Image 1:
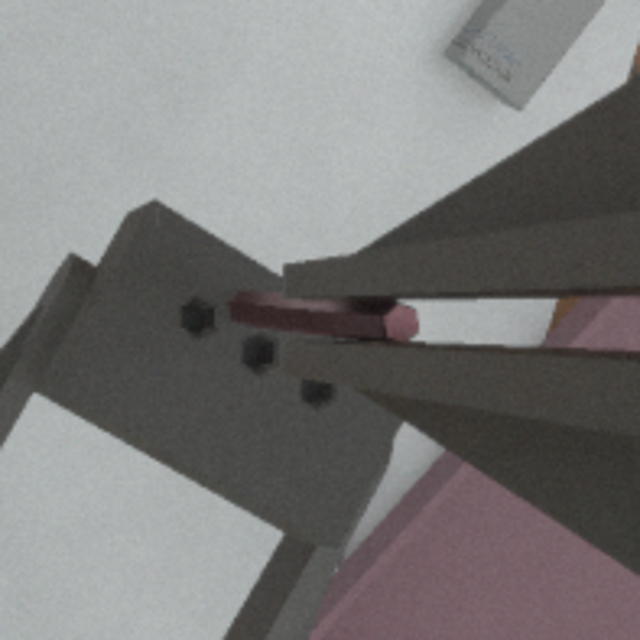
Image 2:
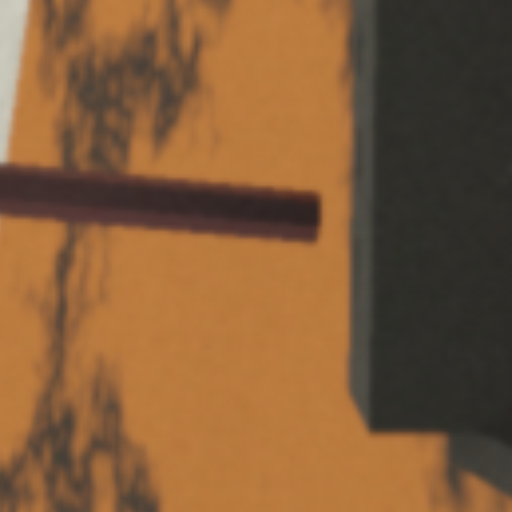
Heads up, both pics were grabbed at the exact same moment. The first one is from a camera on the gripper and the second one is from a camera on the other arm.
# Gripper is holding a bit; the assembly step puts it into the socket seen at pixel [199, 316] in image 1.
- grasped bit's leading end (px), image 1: (243, 308)
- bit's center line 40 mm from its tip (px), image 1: (368, 320)
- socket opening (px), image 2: (356, 263)
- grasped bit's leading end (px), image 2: (319, 218)
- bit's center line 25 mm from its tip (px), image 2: (29, 191)
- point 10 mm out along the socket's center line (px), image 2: (240, 263)
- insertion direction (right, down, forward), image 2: [0.98, 0.01, 0.17]
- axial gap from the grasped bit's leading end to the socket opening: 3 mm
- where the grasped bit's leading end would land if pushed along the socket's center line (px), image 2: (355, 218)
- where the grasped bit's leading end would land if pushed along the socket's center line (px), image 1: (236, 309)
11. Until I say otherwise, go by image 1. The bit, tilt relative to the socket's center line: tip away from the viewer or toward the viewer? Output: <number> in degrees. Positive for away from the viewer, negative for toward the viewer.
-1.4
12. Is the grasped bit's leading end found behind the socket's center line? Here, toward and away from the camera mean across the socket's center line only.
yes
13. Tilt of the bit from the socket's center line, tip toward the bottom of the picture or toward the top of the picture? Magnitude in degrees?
up, 5.8 degrees
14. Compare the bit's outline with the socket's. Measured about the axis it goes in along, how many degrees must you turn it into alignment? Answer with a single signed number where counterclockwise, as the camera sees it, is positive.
-11.0 degrees
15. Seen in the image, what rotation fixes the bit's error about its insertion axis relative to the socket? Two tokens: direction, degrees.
clockwise 11.0
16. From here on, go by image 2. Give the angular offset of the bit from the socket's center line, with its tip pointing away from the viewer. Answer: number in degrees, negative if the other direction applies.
3.6
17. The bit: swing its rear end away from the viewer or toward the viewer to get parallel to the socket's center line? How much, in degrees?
away, 3.6 degrees
